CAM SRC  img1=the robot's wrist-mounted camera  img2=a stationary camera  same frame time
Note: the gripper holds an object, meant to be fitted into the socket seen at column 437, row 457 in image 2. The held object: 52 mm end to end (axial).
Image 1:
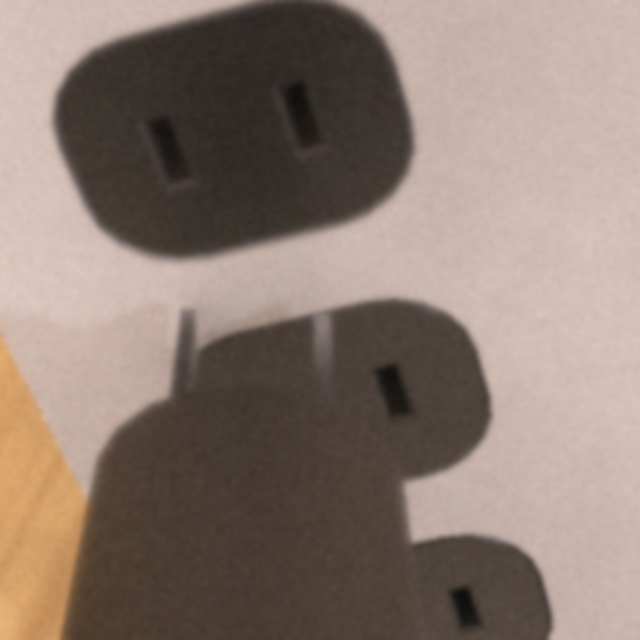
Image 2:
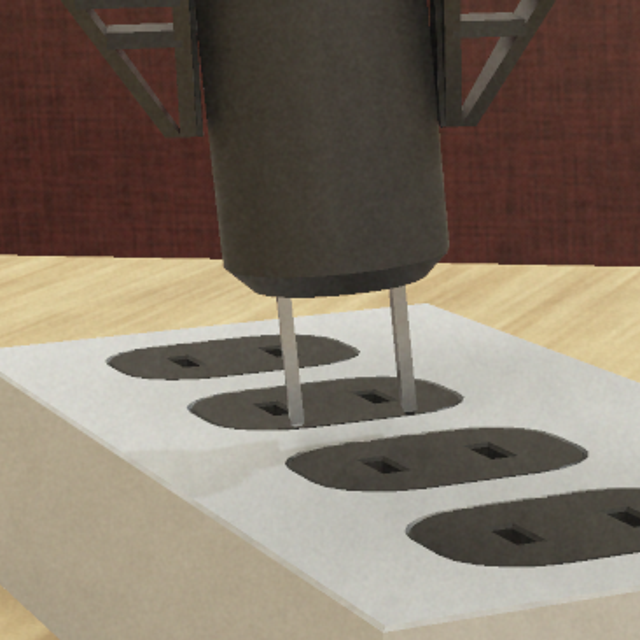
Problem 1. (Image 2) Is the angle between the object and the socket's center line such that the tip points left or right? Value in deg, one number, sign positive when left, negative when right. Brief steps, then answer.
Tip at (352, 415)
30 mm back along its center line: (326, 151)
If it were straight, that would be at (339, 150)
The difference has a component of 13.2 px left
At about 9.08 px/mm, that's 13.2 / 9.08 = 1.5 mm
Its rear end leans asin(1.5 / 30) = 3° that way, so its tip points right
=> -3

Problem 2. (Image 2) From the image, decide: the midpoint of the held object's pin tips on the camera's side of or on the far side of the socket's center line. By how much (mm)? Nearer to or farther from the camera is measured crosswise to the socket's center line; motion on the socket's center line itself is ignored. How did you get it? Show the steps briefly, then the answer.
Image 2: tip at (352, 415), socket at (437, 457)
Image 1: tip at (255, 333), socket at (333, 407)
Let g be the gap along the axis, d the offset away from image 2's camera, and s the offset to the right in image 2
s ≈ -9.2 mm
In image 2 it looks 5.2 mm out along the axis: 0.97 g + 0.22 d = 5.2
In image 1 it looks -7.1 mm out along the axis: 0.74 g - 0.66 d + 0.13 s = -7.1
Solving: g = 2.7 mm, d = 11.9 mm
=> Far side, 11.9 mm

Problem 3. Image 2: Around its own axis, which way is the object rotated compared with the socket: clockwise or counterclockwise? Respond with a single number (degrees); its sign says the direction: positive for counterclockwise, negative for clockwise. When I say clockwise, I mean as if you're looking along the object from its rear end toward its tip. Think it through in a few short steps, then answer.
Across its tip, its midline runs from (290, 421) to (415, 408)
Matched to the socket, that would run from (293, 425) to (410, 405)
So it's rolled about 17° clockwise
=> -17

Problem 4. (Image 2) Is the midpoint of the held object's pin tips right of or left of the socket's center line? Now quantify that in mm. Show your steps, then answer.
Tip at (352, 415), socket at (437, 457)
Gap along the axis ≈ 2.7 mm
Pushed straight in, it lands at (354, 437)
Its miss has a component of 82.4 px left
Scale that way ≈ 8.98 px/mm
Offset = 82.4 / 8.98 = 9.2 mm
=> Left, 9.2 mm

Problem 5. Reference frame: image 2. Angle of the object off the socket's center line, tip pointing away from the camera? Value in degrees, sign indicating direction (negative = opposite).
1
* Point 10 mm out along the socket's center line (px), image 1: (343, 493)
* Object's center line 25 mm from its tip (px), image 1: (244, 586)
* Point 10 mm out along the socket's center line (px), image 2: (433, 368)
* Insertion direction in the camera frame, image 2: [0.02, 0.97, 0.24]
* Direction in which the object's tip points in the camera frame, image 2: [0.07, 0.96, 0.26]
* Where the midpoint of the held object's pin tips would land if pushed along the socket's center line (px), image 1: (254, 313)

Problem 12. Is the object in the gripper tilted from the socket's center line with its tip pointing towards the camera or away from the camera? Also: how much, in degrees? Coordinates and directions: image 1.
0 degrees

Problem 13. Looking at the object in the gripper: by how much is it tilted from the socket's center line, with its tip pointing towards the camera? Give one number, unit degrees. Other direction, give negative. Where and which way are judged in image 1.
0

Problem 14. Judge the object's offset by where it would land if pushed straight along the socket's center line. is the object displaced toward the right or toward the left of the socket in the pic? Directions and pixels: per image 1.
toward the left

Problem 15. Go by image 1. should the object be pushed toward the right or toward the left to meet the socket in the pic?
toward the right

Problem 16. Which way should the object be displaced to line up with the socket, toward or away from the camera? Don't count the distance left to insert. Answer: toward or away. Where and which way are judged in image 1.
away
